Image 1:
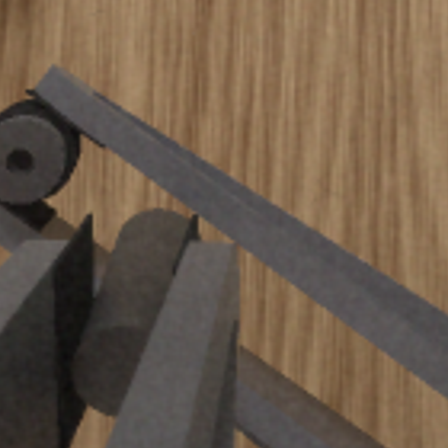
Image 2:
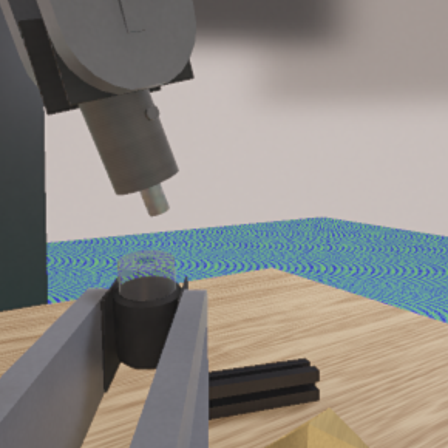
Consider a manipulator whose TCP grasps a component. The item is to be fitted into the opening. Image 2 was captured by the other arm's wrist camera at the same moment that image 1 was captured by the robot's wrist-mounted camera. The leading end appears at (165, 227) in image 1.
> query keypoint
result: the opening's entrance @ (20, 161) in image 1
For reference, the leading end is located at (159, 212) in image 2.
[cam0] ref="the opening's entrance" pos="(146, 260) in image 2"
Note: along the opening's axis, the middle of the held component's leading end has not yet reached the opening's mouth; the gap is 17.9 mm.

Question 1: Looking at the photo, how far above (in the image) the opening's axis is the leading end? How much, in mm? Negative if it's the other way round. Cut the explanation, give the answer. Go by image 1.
-7.3
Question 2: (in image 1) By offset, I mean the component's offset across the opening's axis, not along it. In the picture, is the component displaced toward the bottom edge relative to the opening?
Yes
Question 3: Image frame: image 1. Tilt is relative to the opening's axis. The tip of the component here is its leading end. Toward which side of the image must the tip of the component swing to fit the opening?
Left
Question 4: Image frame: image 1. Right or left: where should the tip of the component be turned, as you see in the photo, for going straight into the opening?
left
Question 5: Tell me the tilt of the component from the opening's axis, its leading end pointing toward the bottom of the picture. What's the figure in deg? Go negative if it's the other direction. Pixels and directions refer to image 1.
-15.9
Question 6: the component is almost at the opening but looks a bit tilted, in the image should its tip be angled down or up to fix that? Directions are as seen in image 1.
its tip should be angled down.
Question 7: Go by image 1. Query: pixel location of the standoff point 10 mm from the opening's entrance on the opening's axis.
(11, 171)
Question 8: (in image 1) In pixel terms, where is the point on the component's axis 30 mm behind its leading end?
(131, 352)
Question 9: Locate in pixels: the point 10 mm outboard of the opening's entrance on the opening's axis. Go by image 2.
(144, 218)
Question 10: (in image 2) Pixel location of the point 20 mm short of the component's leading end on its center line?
(117, 106)
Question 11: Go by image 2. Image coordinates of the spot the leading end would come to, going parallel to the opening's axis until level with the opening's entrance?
(163, 303)
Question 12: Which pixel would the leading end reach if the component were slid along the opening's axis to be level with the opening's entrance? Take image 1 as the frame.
(163, 204)
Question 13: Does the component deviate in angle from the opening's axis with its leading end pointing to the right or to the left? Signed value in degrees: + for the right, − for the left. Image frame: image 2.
+18.2
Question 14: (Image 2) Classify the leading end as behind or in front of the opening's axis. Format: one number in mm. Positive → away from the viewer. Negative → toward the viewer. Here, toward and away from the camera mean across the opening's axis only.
-22.9
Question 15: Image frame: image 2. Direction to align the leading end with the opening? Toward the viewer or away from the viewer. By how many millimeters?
away, 22.9 mm
